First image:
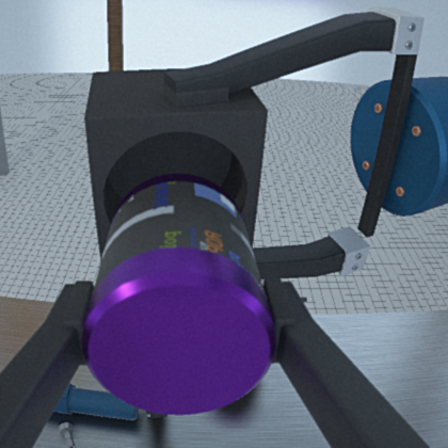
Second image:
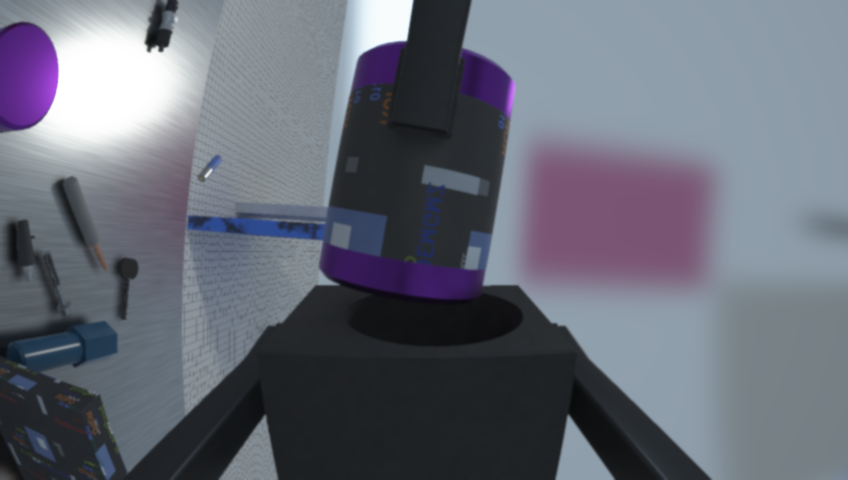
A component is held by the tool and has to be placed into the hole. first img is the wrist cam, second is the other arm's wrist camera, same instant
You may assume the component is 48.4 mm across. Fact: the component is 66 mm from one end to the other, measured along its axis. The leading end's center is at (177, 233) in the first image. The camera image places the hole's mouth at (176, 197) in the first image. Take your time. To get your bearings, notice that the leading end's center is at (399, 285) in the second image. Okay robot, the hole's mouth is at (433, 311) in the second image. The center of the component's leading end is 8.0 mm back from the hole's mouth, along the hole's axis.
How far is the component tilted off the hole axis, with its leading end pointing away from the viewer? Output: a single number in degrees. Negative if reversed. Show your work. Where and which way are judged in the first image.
Leading end at (177, 233)
50 mm back along its center line: (178, 319)
If it were straight, that would be at (198, 339)
The difference has a component of 21.0 px toward the viewer
At about 2.26 px/mm, that's 21.0 / 2.26 = 9.3 mm
Its tail end leans asin(9.3 / 50) = 11° that way, so its leading end points away from the viewer
Final answer: +11

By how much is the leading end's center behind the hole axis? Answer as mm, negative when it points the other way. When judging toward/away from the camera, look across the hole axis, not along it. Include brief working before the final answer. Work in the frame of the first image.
The first image: leading end at (177, 233), hole at (176, 197)
The second image: leading end at (399, 285), hole at (433, 311)
Let g be the gap along the axis, d the offset away from the first image's camera, and s the offset to the right in the first image
s ≈ -1.9 mm
In the first image it looks 12.8 mm out along the axis: 0.56 g + 0.83 d + 0.01 s = 12.8
In the second image it looks 7.5 mm out along the axis: 0.95 g - 0.06 d - 0.31 s = 7.5
Solving: g = 7.9 mm, d = 10.1 mm
Final answer: +10.1

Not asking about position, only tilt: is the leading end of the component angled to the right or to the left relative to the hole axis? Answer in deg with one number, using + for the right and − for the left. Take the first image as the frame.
+5
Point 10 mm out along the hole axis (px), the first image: (179, 213)
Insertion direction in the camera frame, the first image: [-0.13, -0.52, 0.84]
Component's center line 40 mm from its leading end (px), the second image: (422, 152)
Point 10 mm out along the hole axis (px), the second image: (433, 279)
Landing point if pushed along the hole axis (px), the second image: (399, 311)
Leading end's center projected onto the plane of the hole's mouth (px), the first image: (175, 220)

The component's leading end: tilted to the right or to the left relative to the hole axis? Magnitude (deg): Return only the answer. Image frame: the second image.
Left, 10 degrees

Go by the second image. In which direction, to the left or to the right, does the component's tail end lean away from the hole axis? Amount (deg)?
Right, 10 degrees

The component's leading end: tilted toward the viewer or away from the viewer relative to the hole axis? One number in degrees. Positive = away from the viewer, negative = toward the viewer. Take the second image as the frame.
-6

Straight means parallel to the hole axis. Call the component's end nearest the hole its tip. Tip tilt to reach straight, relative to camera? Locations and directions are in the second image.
6° away from the camera.
